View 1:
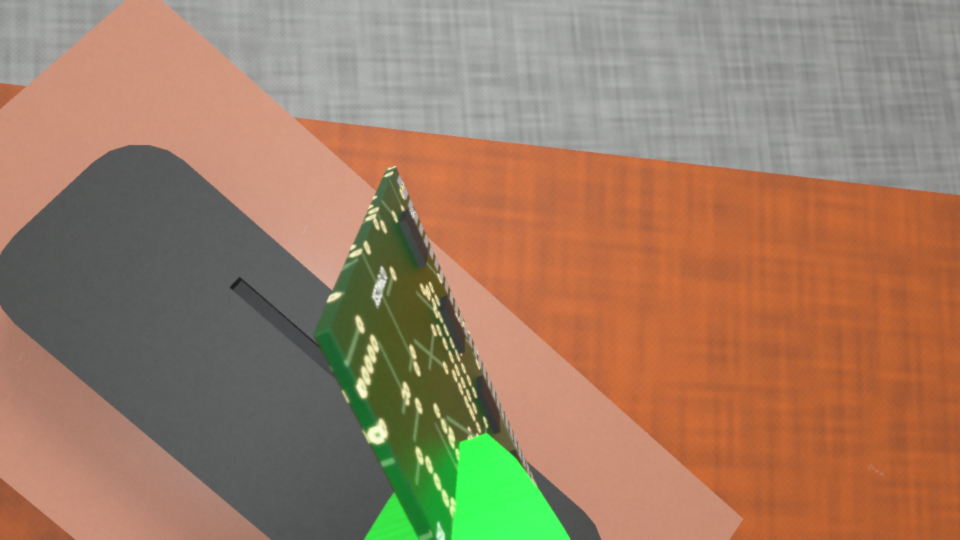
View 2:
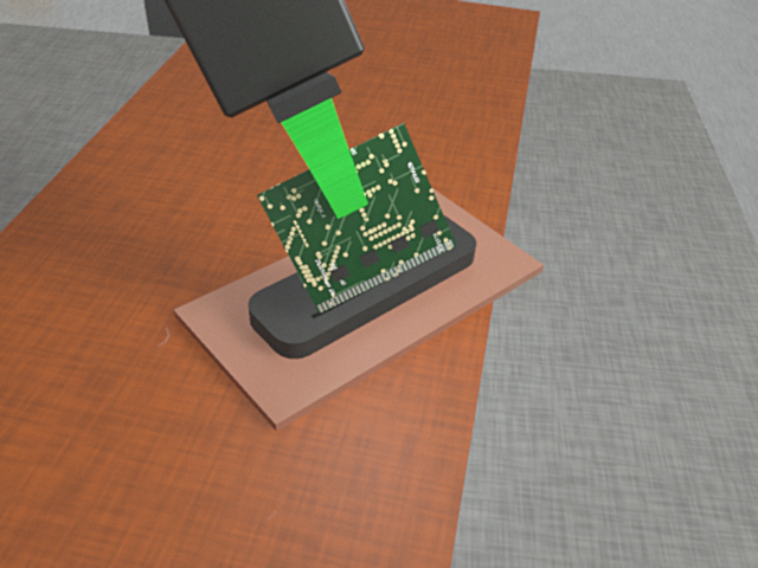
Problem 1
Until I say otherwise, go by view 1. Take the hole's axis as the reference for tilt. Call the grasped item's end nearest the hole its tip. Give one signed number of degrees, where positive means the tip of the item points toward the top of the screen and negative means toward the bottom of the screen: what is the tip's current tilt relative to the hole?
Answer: 29

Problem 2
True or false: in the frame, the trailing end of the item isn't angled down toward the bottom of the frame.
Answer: False

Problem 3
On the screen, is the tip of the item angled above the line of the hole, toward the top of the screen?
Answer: Yes

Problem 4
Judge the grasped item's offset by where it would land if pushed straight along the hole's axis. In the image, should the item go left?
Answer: Yes

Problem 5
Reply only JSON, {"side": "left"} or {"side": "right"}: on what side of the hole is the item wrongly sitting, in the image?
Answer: {"side": "right"}

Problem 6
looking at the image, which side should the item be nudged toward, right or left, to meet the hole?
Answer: left

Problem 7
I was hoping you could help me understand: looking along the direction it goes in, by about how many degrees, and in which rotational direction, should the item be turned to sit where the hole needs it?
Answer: 25° counterclockwise

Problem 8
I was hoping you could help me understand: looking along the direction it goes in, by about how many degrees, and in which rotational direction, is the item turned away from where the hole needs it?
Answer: 25° clockwise

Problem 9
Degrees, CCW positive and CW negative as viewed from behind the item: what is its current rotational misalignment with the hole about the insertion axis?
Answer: -25°

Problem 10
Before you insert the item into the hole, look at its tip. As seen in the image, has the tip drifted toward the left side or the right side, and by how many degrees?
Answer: The right side, 11 degrees

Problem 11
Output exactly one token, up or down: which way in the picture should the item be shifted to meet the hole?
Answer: down

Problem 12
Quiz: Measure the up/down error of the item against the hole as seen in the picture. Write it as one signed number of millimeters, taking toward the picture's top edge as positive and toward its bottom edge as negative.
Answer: +9 mm
